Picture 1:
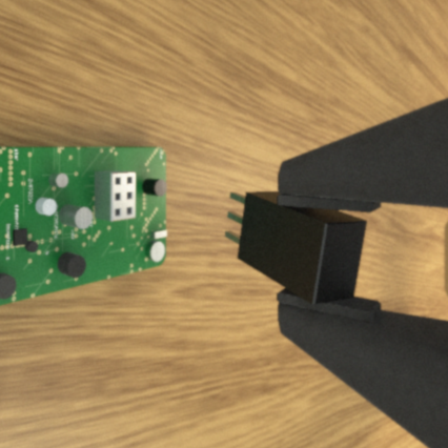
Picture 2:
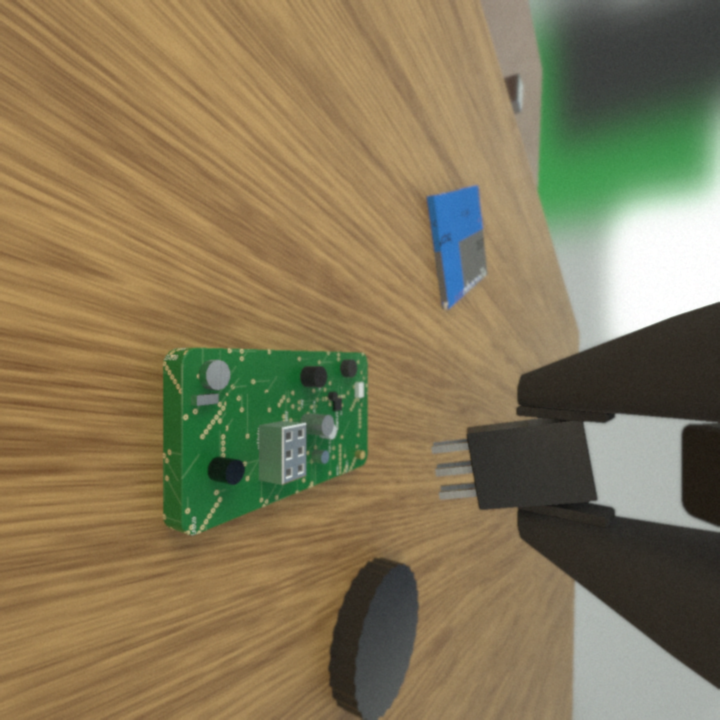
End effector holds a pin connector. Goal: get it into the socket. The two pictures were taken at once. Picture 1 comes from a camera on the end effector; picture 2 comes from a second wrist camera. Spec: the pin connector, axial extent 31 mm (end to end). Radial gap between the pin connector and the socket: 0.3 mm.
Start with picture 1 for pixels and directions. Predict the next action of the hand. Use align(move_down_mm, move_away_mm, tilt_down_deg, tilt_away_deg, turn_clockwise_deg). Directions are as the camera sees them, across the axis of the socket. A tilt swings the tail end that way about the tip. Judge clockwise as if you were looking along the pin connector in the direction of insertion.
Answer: align(-0.9, -1.2, -12, 16, 0)
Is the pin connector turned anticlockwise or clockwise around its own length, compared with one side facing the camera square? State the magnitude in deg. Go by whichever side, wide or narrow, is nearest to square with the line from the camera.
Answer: anticlockwise, 22.1°
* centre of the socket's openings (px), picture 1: (124, 196)
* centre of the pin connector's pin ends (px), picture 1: (238, 214)
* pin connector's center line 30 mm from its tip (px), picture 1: (335, 260)
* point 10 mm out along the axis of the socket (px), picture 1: (145, 198)
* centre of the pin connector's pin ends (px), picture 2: (436, 469)
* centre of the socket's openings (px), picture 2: (295, 452)
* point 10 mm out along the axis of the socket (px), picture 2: (323, 457)
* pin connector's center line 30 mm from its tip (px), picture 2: (577, 455)
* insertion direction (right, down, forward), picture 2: [-0.85, 0.00, 0.52]
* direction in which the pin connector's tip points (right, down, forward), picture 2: [-0.96, 0.16, 0.24]
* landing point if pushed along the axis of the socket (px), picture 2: (293, 449)
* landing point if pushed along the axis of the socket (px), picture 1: (126, 199)
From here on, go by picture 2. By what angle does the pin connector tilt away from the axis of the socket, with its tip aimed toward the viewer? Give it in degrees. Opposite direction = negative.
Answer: 14.2
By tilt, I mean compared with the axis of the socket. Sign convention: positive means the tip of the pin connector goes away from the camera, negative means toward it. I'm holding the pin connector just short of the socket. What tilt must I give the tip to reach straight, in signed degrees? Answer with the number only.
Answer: 14.2
